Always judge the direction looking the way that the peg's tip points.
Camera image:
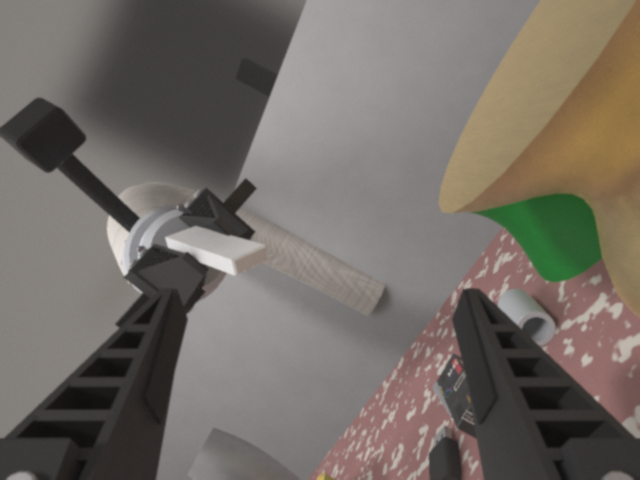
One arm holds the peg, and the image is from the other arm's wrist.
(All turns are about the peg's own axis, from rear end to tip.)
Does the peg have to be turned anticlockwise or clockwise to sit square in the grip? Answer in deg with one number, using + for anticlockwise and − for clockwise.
-30
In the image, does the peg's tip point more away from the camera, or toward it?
toward
